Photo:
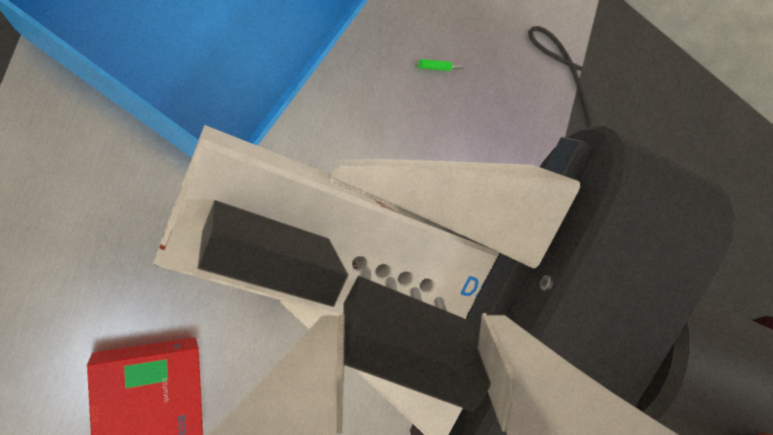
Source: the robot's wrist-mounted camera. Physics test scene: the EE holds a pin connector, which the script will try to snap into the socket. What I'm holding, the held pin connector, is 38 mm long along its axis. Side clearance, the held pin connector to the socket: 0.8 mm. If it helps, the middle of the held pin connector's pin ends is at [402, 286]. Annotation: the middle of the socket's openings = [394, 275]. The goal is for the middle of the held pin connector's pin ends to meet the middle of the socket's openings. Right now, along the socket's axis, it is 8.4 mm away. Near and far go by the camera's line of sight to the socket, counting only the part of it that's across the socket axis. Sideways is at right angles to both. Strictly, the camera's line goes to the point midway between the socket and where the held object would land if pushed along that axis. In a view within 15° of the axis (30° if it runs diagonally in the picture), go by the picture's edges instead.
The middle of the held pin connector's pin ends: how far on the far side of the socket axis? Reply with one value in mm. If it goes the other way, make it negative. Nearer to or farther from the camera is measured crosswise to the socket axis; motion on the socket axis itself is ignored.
0
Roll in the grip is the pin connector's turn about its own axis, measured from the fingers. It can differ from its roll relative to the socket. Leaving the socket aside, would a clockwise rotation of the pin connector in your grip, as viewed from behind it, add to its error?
Yes
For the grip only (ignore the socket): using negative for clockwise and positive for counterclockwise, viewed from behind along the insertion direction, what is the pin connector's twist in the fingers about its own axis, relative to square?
-24°
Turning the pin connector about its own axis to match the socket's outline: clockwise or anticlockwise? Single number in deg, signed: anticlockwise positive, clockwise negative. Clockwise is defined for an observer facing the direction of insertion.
0
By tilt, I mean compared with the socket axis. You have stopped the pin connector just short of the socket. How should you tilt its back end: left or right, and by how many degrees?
Right, 13°
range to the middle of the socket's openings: 15.2 cm
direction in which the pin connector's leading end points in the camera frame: [-0.05, -0.36, 0.93]
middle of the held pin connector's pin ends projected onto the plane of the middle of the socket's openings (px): [393, 274]
